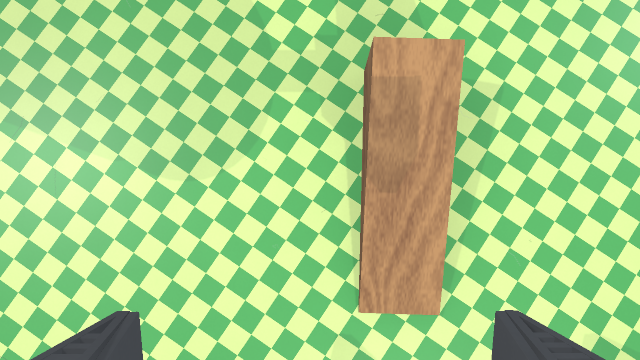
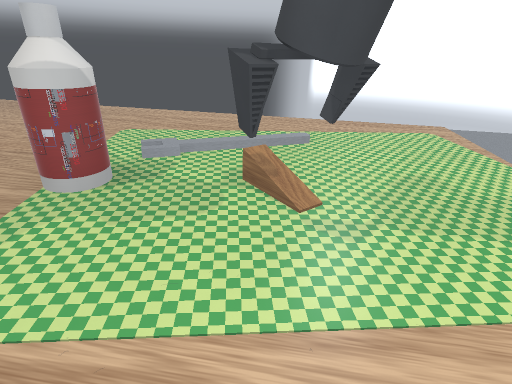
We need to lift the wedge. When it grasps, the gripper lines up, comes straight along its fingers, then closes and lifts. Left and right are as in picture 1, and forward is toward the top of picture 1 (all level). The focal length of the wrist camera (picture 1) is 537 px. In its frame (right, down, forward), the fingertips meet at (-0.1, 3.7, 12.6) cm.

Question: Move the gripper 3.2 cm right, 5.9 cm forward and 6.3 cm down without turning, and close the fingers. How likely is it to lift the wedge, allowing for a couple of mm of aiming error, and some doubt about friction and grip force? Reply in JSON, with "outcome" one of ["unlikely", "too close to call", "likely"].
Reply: {"outcome": "likely"}

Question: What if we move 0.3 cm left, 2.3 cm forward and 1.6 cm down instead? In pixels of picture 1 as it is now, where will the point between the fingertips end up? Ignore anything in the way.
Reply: (307, 239)

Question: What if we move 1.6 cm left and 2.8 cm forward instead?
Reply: (251, 220)
